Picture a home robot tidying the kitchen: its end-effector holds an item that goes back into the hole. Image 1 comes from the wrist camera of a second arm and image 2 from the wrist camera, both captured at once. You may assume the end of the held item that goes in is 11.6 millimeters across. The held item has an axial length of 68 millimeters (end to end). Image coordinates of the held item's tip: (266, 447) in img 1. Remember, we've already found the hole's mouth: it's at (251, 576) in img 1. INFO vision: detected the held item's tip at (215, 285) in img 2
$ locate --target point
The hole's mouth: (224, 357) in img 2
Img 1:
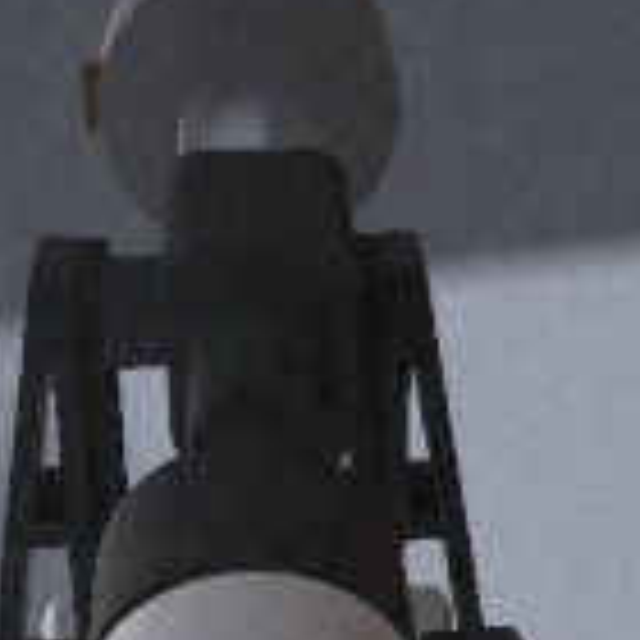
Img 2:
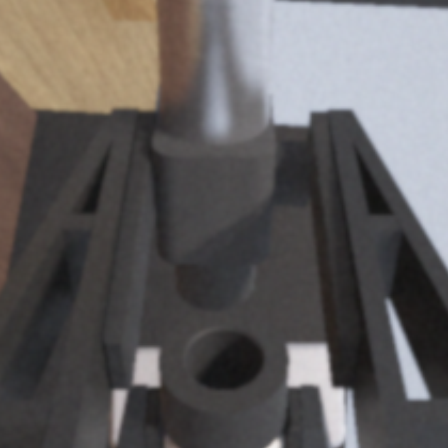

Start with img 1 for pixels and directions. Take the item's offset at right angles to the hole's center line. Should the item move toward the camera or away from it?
away
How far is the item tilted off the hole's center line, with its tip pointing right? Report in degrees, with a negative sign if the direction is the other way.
0.2
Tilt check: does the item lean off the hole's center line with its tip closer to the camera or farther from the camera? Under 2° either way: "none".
farther
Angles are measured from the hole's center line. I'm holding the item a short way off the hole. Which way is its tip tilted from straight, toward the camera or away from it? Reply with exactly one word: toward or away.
away
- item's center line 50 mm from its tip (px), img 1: (251, 151)
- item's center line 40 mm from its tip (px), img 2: (215, 34)
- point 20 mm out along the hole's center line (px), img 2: (224, 263)
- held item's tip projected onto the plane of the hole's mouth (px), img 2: (215, 347)
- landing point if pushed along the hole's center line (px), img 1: (271, 550)
